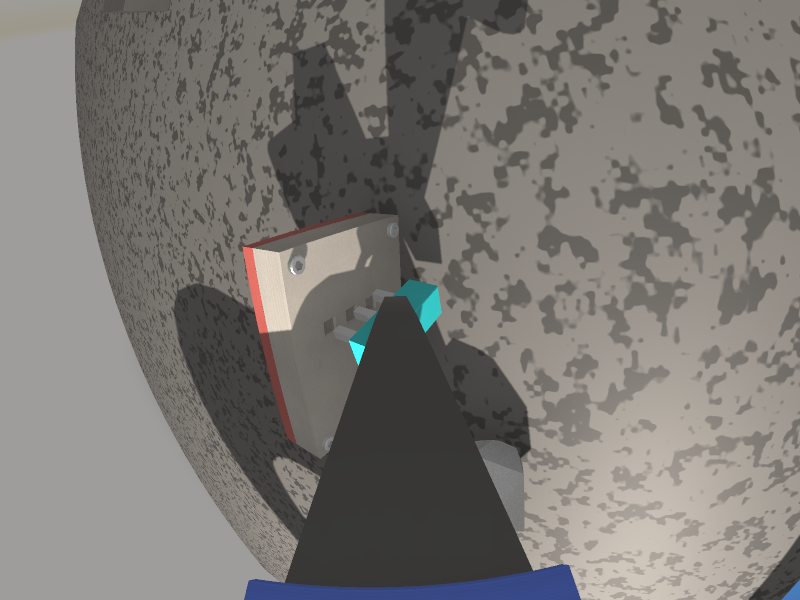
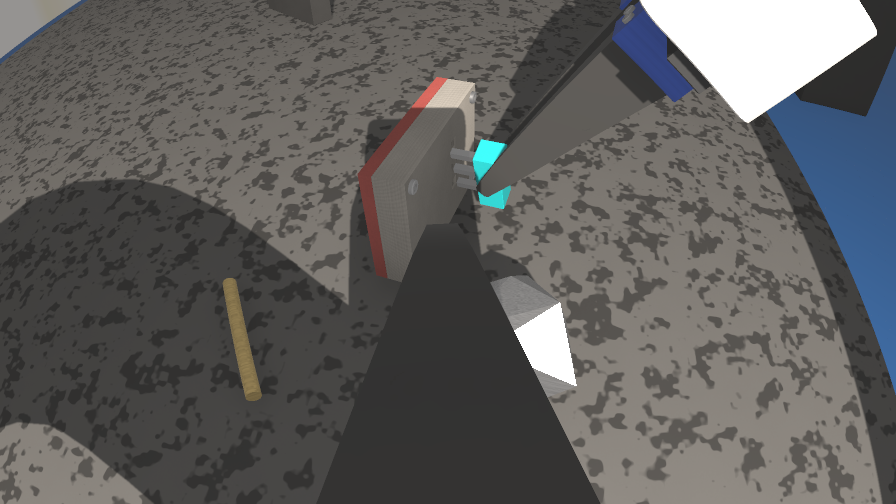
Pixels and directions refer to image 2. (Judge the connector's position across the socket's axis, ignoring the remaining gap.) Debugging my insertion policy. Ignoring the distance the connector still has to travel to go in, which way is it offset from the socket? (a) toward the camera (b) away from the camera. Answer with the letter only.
b

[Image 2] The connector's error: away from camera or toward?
Away from the camera.

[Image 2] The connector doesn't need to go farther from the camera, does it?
No, it doesn't.

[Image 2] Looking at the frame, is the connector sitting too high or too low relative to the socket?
Too low

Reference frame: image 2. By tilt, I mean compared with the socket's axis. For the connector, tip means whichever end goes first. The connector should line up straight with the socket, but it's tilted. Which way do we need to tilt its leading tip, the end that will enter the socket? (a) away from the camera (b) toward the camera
b
